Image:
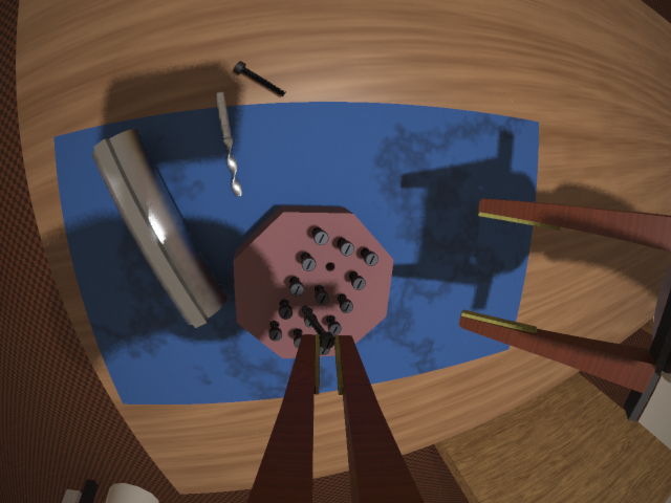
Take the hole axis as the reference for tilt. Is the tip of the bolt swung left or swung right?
It's swung left.
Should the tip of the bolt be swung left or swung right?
It should be swung right.
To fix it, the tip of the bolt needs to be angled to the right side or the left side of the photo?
It needs to be angled to the right side.
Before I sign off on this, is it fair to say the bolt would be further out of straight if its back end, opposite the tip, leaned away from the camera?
Yes
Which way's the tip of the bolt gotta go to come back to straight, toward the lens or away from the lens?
Away
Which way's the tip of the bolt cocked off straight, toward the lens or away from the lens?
Toward
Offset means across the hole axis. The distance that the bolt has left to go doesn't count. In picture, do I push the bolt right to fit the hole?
Yes
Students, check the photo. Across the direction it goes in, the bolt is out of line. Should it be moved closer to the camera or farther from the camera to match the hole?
Closer
